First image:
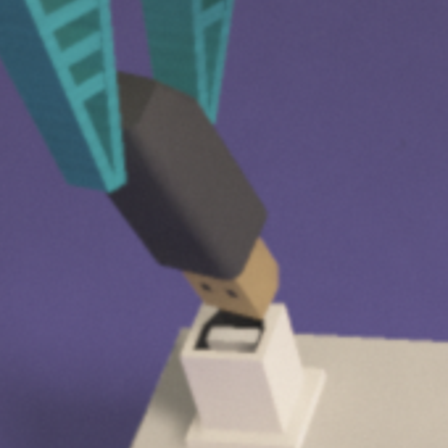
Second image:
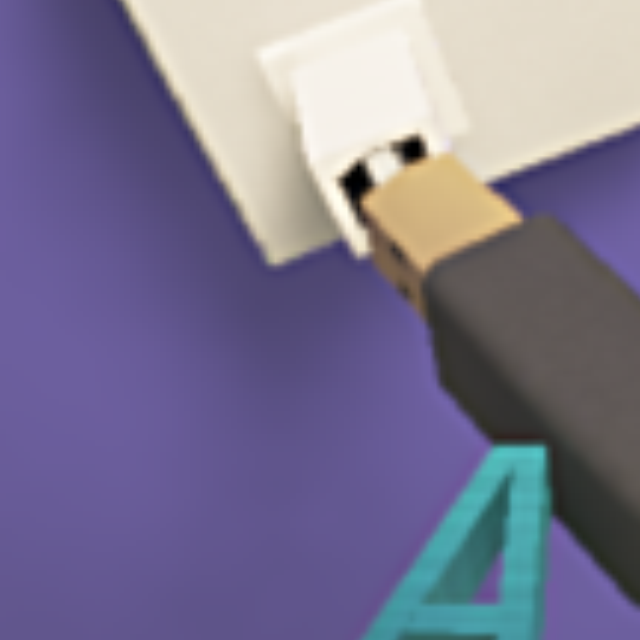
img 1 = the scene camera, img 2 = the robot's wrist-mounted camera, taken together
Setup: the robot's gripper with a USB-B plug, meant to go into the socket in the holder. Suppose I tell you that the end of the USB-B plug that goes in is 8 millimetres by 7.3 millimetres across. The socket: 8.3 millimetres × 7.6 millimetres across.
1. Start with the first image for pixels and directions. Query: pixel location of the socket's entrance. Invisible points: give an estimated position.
(232, 330)
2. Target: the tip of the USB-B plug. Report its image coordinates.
(246, 287)
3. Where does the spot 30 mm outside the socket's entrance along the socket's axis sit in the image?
(174, 140)
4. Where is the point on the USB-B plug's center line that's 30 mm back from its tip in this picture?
(155, 154)
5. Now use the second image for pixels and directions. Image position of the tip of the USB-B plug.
(408, 211)
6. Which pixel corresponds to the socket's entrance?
(392, 187)
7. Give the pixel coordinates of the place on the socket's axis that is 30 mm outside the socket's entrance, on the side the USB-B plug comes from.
(470, 468)
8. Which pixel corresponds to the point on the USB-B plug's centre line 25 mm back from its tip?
(603, 412)
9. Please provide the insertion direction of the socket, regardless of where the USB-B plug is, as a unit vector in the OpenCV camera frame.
[-0.30, -0.67, 0.68]
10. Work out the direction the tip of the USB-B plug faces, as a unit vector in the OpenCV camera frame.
[-0.59, -0.55, 0.59]
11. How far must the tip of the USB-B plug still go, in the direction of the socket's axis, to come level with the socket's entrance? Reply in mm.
8.7 mm
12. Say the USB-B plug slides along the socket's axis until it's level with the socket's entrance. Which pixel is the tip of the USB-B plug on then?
(389, 141)
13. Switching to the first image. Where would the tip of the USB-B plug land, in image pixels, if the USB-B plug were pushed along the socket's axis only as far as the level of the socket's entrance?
(262, 339)
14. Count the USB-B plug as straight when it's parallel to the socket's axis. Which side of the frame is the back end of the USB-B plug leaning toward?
Left
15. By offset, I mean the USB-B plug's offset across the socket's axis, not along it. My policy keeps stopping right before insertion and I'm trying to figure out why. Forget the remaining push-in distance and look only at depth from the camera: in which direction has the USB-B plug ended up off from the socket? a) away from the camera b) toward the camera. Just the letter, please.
b
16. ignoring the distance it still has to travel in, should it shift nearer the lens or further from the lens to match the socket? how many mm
further from the lens, 3.2 mm
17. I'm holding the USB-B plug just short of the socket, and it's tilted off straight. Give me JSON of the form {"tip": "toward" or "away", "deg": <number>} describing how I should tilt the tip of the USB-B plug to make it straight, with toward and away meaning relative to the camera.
{"tip": "toward", "deg": 16}
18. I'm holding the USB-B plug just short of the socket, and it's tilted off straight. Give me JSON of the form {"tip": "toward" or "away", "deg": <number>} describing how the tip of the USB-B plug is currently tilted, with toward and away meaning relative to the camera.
{"tip": "away", "deg": 16}
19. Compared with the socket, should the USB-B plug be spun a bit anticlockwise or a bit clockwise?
anticlockwise
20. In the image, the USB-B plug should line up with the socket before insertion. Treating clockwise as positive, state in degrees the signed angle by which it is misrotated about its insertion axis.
+12°
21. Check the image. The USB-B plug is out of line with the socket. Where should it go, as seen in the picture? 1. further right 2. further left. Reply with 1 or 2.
2
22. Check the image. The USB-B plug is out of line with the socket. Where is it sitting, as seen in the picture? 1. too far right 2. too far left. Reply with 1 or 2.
1
